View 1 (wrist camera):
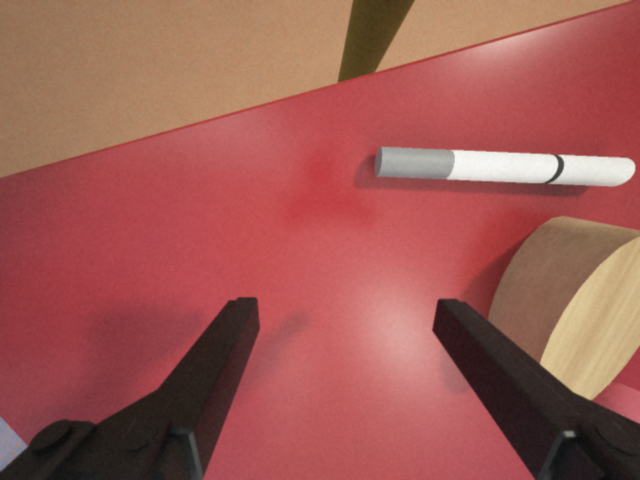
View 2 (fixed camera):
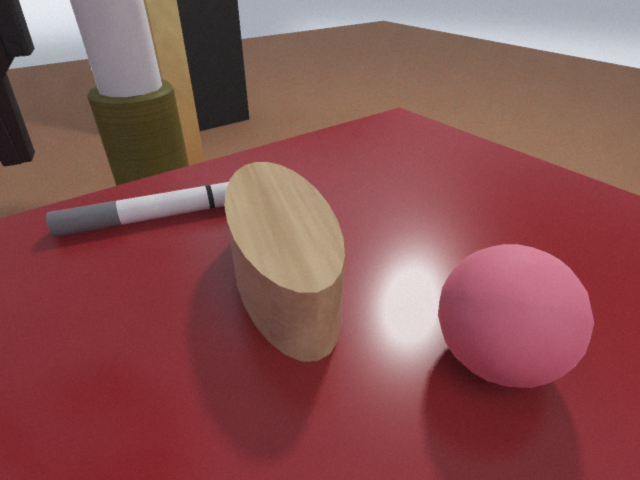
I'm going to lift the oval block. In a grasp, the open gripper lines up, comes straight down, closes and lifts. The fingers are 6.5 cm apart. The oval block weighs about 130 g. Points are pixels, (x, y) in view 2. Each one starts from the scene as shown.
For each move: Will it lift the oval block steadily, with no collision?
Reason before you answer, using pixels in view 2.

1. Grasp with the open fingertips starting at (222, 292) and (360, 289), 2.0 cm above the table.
Way in: clear.
The fingers overlap it by 2.2 cm from their tips.
Width at the pads: 4.7 cm
Once gripped, the pads press on it about 15° from head-on.
Weight: about 130 g
Center of mass: (281, 246), 3.5 cm horizontally from the middle of where it's gripped
The pads can hold that.
Answer: Yes

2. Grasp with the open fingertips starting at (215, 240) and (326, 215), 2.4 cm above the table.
Way in: clear.
The fingers overlap it by 1.9 cm from their tips.
Width at the pads: 5.1 cm
Once gripped, the pads press on it head-on.
Weight: about 130 g
Center of mass: (281, 246), 1.6 cm horizontally from the middle of where it's gripped
The pads can hold that.
Answer: Yes
